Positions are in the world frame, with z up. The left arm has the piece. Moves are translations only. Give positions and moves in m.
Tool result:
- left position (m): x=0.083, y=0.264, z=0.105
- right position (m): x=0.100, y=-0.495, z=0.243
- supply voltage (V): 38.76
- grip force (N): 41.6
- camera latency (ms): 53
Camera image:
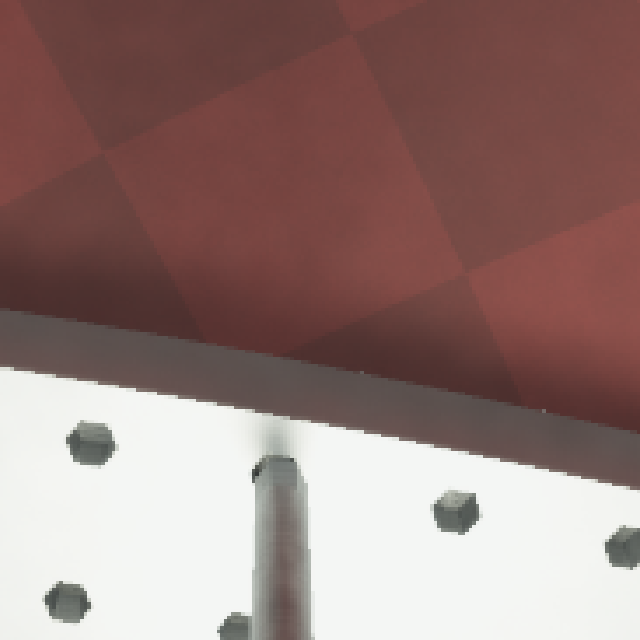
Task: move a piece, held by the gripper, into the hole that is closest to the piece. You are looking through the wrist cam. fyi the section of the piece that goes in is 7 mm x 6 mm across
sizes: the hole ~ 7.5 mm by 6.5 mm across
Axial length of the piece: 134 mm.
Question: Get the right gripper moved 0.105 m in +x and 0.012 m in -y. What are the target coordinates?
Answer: x=0.205, y=-0.507, z=0.243
